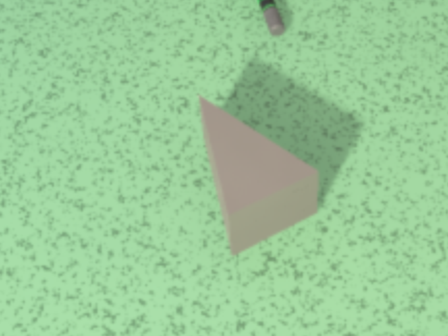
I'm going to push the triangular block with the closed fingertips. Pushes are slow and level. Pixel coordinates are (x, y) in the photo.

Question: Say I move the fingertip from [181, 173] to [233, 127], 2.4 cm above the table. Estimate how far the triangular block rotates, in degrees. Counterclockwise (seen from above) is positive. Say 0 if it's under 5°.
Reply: -33
